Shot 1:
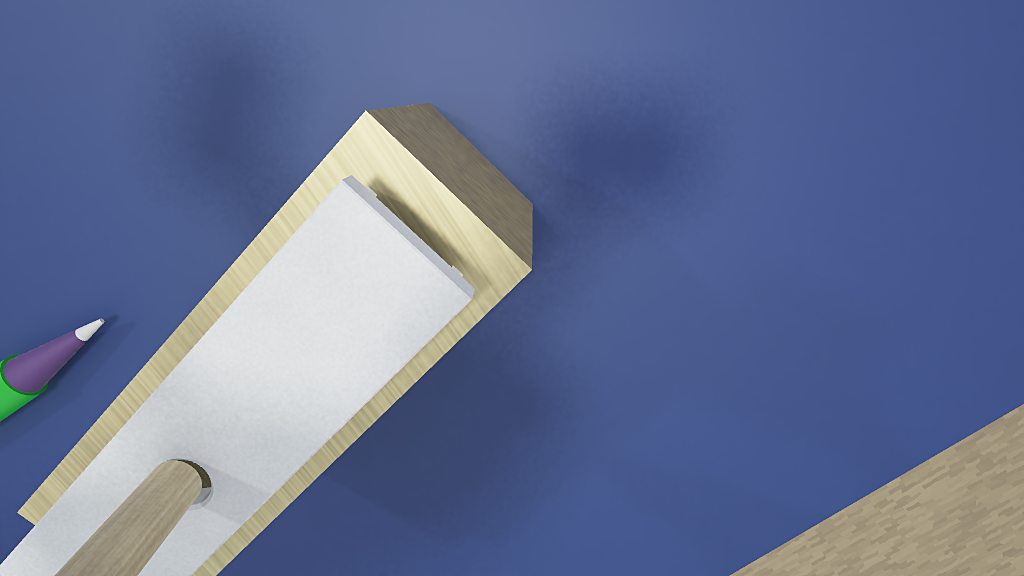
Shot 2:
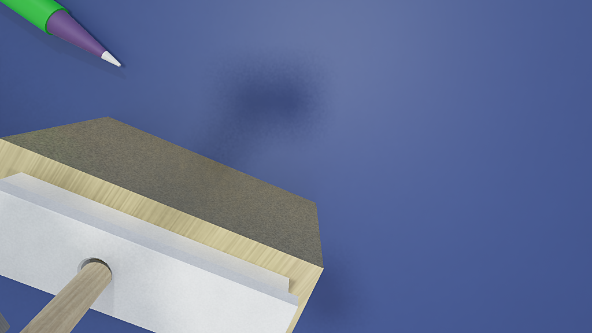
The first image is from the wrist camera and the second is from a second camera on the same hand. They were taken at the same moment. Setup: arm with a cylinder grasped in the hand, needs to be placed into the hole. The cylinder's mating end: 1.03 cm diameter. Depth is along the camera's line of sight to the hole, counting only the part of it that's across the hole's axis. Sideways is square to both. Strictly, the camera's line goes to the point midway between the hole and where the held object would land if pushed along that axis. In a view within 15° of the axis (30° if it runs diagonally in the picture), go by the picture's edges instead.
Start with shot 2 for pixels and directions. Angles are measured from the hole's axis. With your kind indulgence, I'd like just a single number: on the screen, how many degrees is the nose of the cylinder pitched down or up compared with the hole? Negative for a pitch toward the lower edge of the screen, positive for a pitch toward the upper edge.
+3°
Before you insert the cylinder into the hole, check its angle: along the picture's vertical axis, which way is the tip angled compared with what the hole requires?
Up
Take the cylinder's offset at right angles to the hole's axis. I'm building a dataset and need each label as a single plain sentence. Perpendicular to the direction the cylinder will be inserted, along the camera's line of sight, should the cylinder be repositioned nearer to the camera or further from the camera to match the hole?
It should be repositioned further from the camera.
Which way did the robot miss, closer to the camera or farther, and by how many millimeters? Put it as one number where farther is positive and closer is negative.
-2.0 mm
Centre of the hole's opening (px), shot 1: (183, 484)
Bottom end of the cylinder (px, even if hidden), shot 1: (178, 479)
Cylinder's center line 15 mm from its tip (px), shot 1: (139, 526)
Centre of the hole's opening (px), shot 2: (94, 273)
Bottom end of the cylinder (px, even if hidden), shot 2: (98, 273)
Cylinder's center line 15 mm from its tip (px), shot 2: (74, 300)
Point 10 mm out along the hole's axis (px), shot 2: (78, 288)
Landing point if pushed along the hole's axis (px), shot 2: (100, 271)
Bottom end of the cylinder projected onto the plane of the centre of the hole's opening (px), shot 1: (182, 475)
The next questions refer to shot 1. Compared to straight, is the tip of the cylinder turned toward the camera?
No
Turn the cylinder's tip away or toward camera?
toward
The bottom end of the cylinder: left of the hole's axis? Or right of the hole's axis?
Left
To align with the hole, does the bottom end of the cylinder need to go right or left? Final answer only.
Right
